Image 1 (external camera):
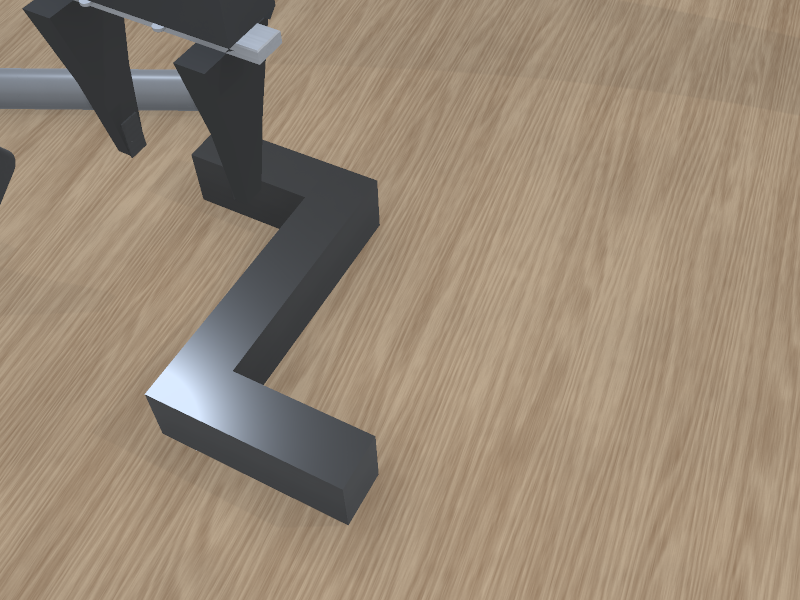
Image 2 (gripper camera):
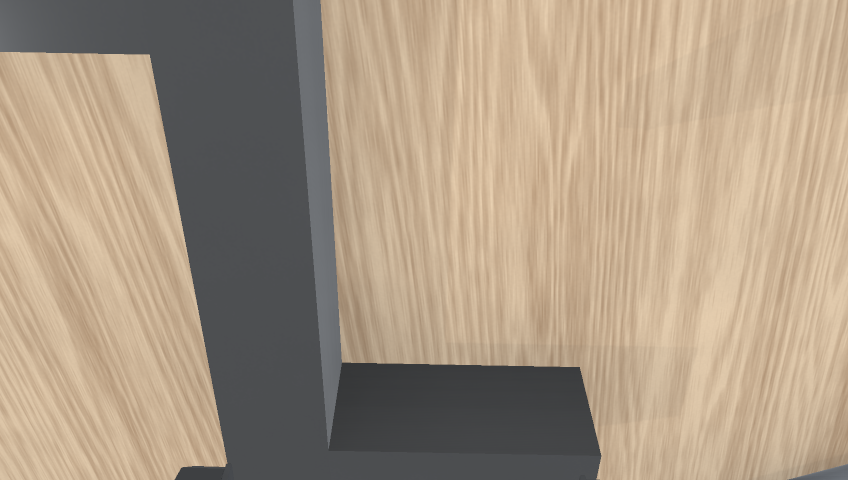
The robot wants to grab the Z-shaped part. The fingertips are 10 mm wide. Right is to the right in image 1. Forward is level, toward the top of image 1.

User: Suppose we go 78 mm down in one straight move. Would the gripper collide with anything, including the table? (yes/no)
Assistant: yes
